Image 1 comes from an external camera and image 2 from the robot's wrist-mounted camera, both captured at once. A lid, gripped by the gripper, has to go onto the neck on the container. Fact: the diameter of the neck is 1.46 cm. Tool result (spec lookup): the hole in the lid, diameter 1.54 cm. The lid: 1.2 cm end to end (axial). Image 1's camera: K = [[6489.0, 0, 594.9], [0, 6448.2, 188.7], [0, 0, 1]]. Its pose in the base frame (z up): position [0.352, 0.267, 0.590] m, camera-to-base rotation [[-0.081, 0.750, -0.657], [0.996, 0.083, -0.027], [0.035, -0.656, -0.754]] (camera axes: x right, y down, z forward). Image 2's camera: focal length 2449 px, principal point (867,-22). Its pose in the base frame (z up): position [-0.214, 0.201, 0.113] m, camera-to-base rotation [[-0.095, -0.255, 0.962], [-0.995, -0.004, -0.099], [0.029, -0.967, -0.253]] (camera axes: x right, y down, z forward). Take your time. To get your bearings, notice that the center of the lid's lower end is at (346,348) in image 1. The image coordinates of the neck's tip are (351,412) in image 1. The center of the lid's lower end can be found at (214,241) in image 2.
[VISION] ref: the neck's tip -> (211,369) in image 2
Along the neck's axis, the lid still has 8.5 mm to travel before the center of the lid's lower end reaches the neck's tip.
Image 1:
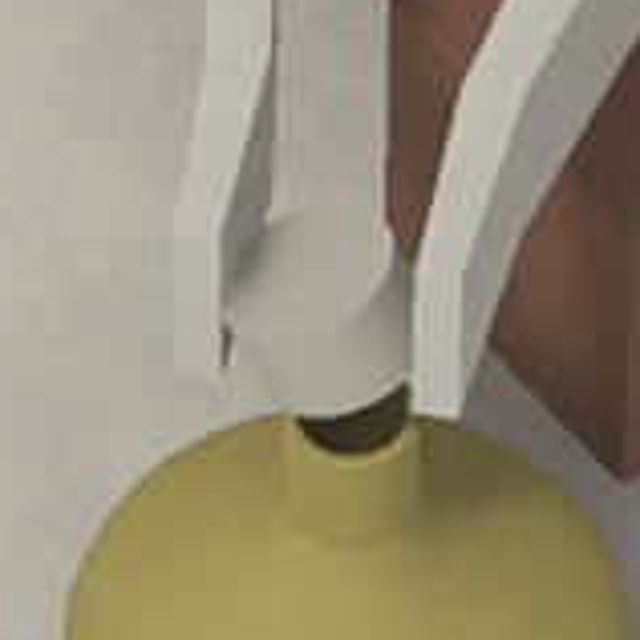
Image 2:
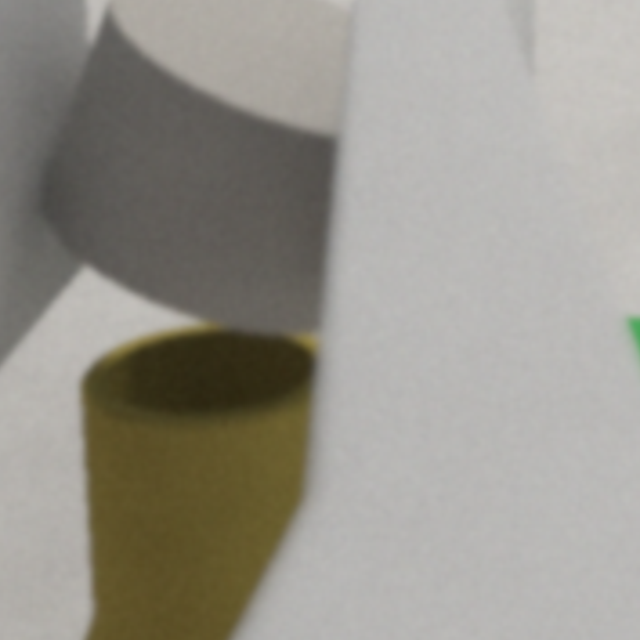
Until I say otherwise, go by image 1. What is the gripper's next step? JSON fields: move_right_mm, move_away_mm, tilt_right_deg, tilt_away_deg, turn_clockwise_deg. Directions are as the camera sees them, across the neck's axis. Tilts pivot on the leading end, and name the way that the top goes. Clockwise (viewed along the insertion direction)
{"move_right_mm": 0.5, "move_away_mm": -1.8, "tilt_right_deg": 21, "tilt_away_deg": -6, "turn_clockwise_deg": 0}
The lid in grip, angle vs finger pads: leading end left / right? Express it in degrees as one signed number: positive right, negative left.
22
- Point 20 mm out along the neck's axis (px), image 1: (352,291)
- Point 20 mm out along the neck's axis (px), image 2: (198,35)
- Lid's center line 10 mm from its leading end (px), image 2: (274,85)
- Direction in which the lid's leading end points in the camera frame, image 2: [-0.40, 0.88, 0.25]
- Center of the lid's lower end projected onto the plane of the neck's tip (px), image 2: (219,381)
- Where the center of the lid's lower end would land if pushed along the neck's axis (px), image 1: (346,399)
